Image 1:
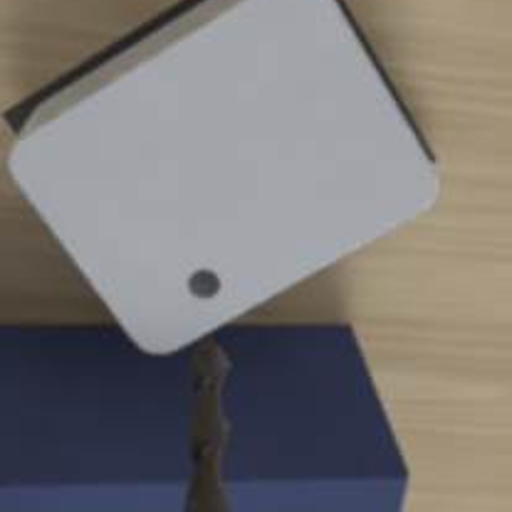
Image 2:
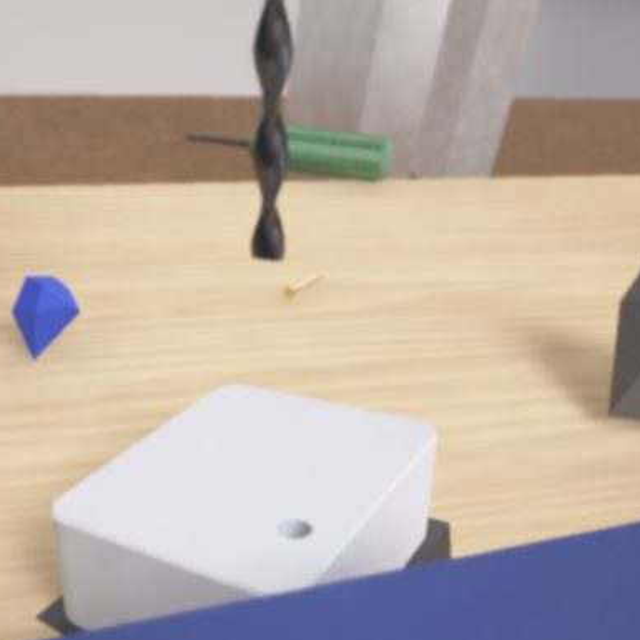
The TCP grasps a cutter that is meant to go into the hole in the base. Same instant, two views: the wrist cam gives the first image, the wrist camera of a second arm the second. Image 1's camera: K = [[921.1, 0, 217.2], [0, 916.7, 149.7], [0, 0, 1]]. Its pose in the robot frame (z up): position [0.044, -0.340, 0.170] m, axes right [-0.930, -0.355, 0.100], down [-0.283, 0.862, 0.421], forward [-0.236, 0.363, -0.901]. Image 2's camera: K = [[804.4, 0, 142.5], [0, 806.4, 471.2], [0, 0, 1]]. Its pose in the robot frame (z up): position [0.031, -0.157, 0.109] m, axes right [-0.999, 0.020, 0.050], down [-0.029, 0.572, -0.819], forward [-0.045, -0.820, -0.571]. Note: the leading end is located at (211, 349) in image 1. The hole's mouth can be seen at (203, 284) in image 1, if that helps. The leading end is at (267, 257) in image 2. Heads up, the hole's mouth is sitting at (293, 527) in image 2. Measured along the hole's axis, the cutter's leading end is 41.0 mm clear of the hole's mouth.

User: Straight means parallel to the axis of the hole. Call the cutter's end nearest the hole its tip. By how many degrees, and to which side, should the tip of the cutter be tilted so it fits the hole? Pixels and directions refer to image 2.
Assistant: 2° to the right
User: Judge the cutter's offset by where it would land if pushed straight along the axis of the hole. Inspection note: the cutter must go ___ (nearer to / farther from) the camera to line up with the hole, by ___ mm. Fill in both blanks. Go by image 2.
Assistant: Nearer to, 9.2 mm
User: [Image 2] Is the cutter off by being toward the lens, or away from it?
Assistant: Away from the lens, 9.2 mm.
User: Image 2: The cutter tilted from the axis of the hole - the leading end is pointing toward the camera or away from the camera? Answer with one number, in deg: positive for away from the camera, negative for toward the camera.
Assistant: 5
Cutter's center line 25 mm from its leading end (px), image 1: (208, 480)
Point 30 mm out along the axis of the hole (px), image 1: (204, 371)
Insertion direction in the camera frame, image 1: [-0.02, -0.30, 0.95]
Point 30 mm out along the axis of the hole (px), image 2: (296, 351)
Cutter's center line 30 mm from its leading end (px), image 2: (273, 24)
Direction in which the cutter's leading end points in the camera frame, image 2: [0.06, 0.82, 0.57]
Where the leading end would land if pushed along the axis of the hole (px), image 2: (267, 497)
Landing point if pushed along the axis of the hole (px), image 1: (208, 233)
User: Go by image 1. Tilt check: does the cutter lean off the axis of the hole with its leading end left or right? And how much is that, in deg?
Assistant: Right, 1°
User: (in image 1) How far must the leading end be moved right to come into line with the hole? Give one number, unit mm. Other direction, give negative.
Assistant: -1.0
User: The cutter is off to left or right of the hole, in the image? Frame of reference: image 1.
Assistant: Right
